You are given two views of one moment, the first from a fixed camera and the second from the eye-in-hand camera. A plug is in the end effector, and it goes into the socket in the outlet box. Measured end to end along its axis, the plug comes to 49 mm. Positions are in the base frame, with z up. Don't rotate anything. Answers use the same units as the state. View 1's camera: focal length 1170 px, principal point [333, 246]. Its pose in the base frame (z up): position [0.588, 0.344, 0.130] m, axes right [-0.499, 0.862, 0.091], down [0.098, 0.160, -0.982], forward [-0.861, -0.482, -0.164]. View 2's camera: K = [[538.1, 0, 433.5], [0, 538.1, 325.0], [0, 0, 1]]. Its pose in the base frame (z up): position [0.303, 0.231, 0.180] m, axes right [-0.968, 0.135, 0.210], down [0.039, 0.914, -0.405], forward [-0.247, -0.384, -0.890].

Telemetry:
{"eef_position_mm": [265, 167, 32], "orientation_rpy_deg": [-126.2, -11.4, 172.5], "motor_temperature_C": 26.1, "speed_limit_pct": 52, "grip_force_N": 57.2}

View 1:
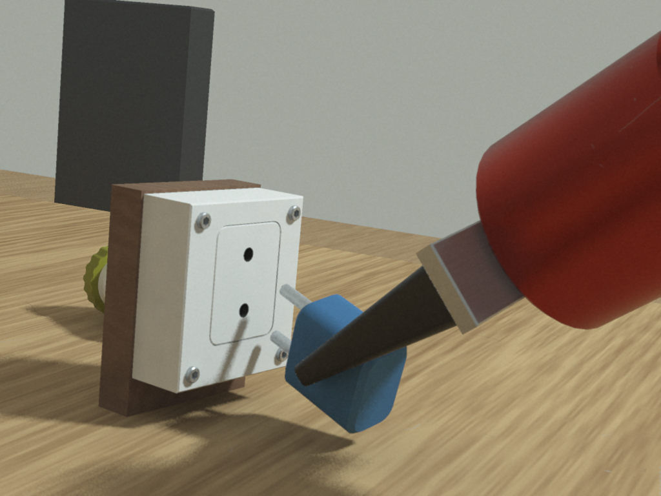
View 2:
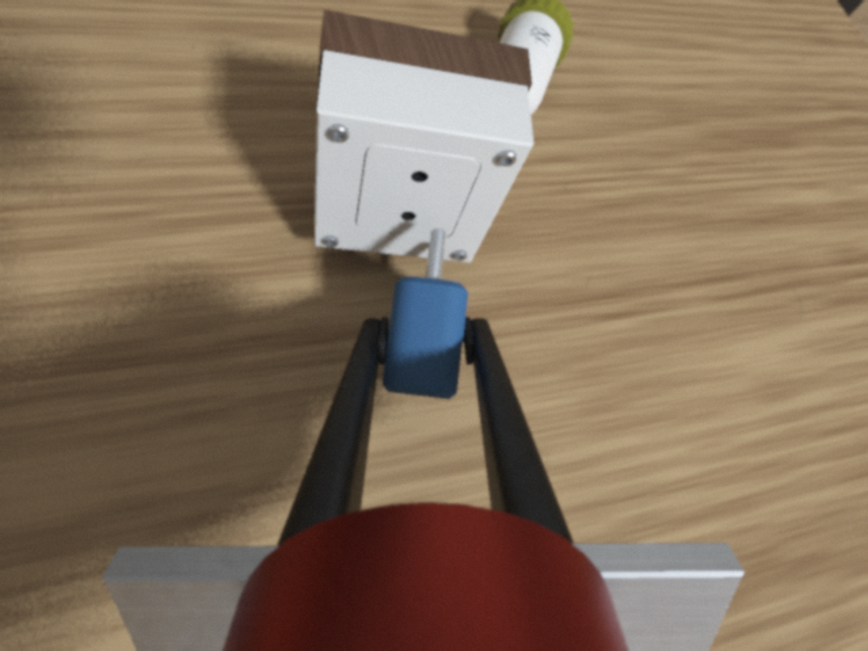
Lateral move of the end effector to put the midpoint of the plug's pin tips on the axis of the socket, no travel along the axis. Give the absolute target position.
[275, 166, 42]
